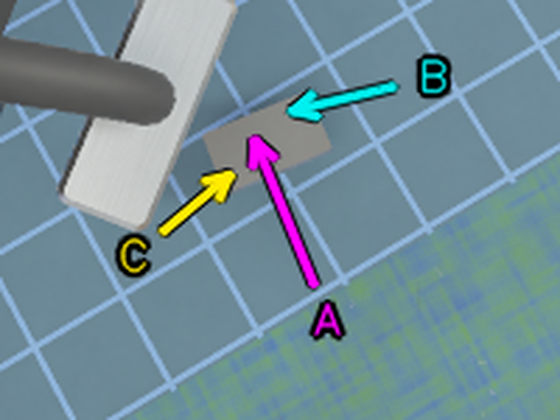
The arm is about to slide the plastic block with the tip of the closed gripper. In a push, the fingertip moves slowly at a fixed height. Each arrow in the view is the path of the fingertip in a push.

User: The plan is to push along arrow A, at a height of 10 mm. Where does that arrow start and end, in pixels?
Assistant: From [313, 283] to [255, 140]

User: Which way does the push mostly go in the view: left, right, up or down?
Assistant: up

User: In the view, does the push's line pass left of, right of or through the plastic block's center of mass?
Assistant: Left of it

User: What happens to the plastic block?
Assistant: It slides, and turns clockwise by about 35° (seen from above).
